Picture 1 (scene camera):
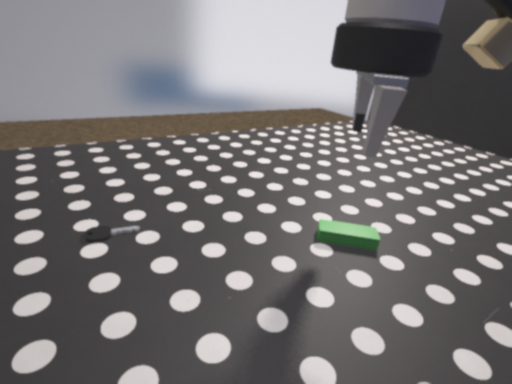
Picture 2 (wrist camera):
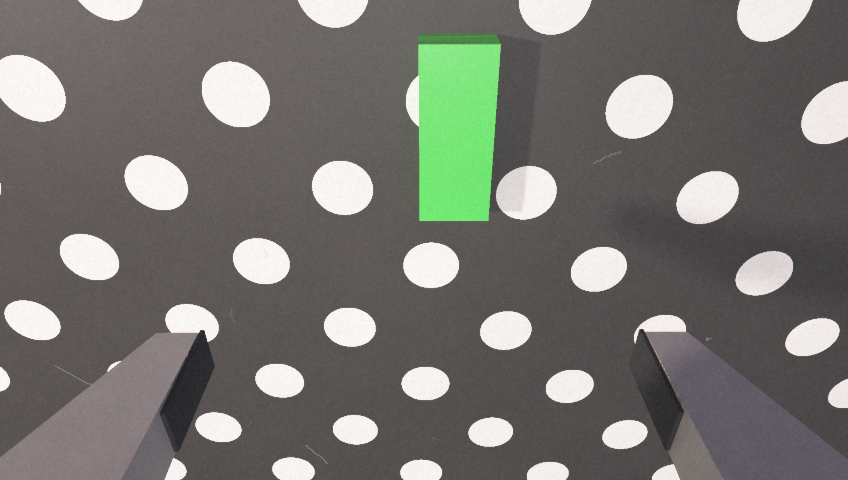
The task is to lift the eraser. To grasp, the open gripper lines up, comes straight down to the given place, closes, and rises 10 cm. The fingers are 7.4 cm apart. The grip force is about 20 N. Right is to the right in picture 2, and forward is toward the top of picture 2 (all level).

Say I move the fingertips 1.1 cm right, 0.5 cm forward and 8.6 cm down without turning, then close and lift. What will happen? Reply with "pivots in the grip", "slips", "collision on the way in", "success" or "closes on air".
success

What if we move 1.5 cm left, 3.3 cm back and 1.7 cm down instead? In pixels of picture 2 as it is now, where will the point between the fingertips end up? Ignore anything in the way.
(358, 401)
